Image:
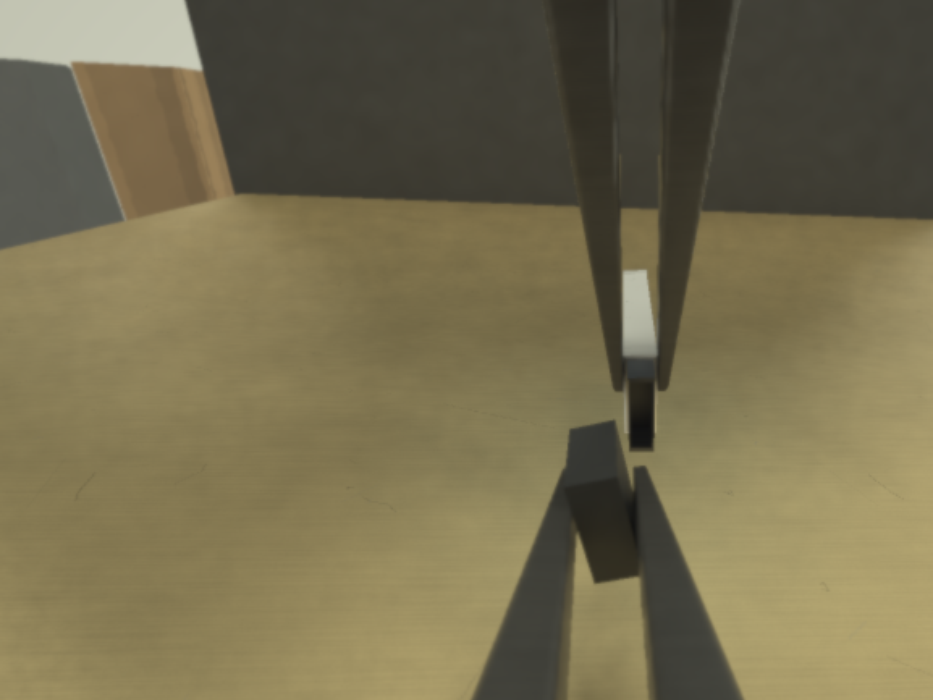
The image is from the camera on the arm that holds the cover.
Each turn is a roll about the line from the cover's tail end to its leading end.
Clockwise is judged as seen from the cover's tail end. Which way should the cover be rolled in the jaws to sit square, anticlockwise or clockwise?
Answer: Clockwise
